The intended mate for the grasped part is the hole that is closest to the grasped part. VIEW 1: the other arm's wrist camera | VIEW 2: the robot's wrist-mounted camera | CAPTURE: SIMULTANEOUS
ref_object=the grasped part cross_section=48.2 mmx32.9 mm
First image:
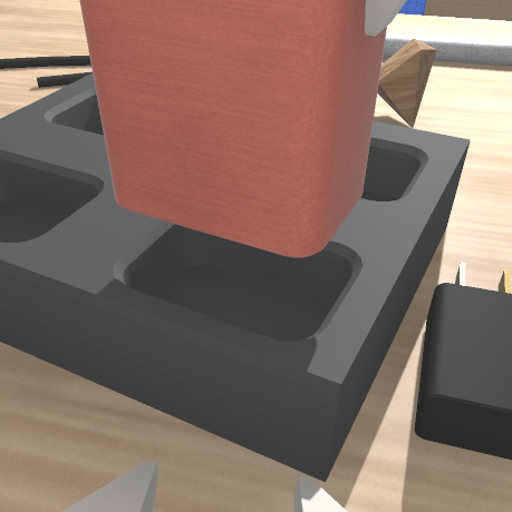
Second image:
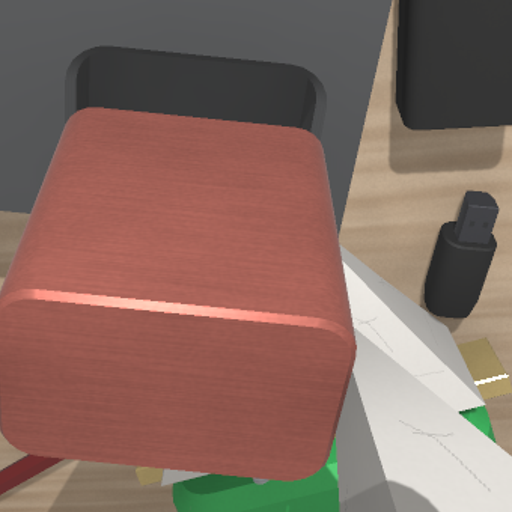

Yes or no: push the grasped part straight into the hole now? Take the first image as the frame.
Yes. It's lined up and straight, so guide it straight in.

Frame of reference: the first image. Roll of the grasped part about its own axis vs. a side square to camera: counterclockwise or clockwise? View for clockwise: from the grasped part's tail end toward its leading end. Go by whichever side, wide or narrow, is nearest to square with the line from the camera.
clockwise

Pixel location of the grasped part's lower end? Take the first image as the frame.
(239, 196)

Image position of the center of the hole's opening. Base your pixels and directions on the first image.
(238, 264)

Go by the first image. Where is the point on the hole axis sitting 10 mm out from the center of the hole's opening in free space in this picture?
(237, 229)

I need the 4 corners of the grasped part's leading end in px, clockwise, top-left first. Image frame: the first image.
(109, 205), (186, 147), (364, 189), (310, 263)

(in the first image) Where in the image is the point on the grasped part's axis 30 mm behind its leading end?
(237, 52)

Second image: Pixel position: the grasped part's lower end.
(189, 188)

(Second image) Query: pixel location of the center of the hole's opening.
(191, 137)

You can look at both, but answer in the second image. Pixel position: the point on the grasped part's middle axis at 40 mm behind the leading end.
(173, 346)

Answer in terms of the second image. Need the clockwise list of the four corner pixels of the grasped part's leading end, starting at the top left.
(69, 106), (323, 132), (297, 262), (69, 239)

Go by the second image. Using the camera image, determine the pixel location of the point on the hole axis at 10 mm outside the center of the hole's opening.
(188, 163)

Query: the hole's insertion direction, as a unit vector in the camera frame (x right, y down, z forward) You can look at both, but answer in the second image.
[0.05, -0.49, 0.87]

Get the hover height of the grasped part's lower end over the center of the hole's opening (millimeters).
19 mm

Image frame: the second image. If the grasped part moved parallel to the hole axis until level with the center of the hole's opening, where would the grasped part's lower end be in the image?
(194, 138)

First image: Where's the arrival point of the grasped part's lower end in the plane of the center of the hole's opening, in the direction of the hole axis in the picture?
(240, 265)
